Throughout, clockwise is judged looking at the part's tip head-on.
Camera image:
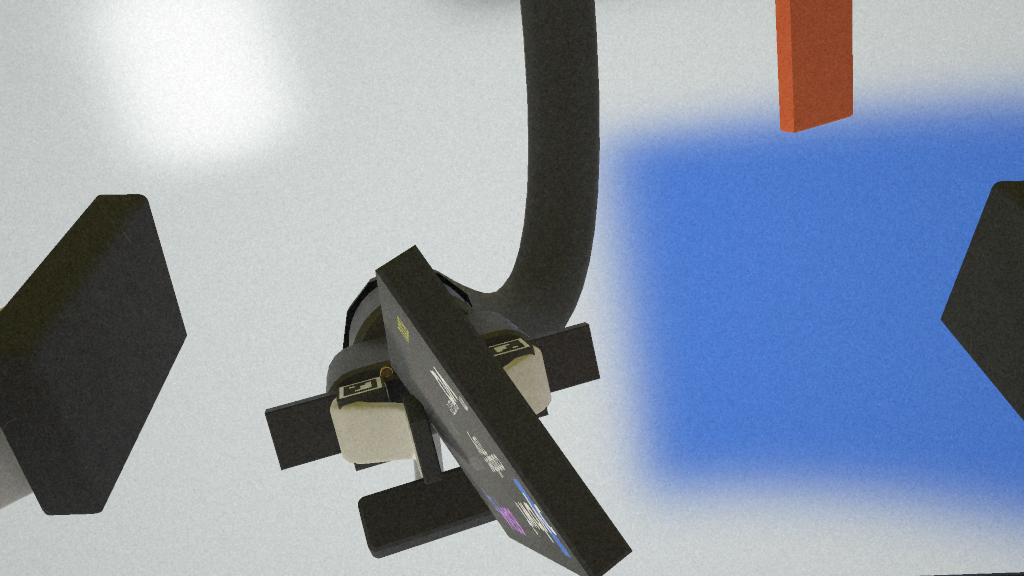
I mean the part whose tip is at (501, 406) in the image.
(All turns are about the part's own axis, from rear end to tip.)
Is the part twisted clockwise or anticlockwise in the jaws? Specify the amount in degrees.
19 degrees anticlockwise

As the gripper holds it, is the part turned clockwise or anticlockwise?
Anticlockwise
